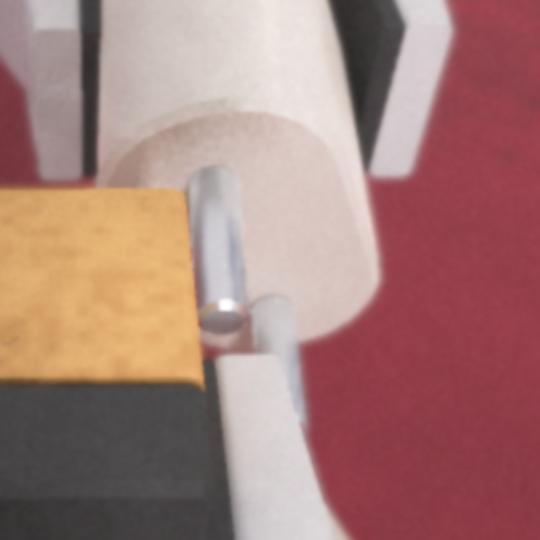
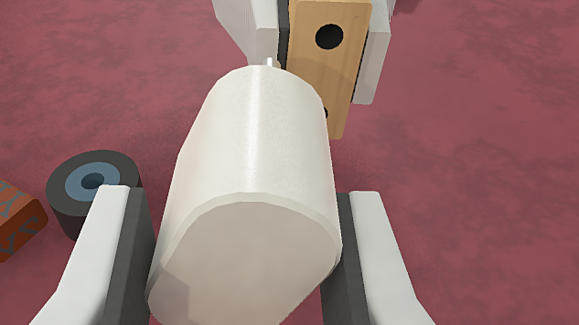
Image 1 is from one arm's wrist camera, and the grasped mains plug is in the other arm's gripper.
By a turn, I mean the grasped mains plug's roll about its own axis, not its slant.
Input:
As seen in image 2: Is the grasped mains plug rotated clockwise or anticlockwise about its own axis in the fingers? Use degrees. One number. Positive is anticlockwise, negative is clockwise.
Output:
-24
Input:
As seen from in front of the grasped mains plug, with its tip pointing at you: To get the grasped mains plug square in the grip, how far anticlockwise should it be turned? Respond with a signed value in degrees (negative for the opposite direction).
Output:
-24
